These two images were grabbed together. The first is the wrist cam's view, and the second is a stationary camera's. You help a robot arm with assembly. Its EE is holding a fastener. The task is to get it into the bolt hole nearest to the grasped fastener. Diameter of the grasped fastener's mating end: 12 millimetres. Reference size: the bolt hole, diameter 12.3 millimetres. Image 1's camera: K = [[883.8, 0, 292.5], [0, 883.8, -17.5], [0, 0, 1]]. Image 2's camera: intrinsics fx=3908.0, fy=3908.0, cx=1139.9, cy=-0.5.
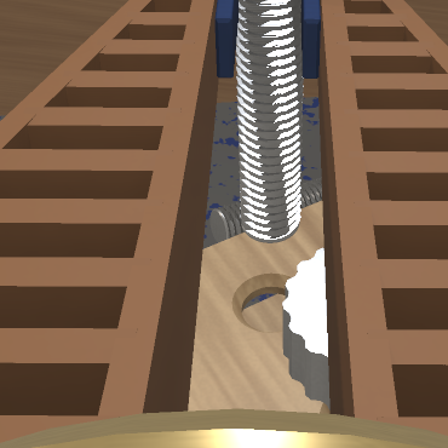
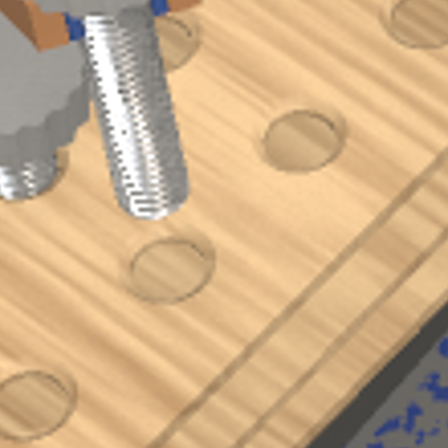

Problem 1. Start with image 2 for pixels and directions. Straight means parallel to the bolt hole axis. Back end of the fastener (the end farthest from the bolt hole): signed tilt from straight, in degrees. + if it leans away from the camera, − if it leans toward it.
5.0°
